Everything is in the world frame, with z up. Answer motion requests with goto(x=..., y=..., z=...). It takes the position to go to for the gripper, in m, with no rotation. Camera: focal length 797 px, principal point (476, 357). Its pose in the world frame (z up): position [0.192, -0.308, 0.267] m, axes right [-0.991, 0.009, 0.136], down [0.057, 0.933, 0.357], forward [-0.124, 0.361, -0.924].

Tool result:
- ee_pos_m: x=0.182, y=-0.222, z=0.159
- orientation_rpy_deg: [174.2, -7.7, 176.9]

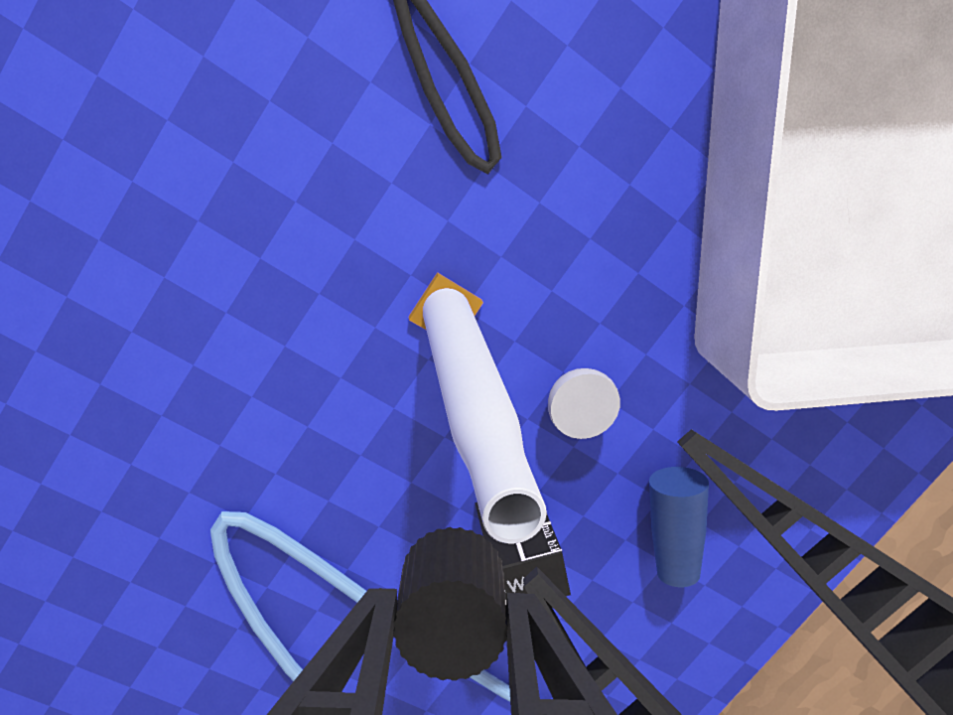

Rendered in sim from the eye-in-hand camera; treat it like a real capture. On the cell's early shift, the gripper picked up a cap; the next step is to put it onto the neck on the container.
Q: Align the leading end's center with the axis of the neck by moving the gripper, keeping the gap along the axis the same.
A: goto(x=0.169, y=-0.228, z=0.159)
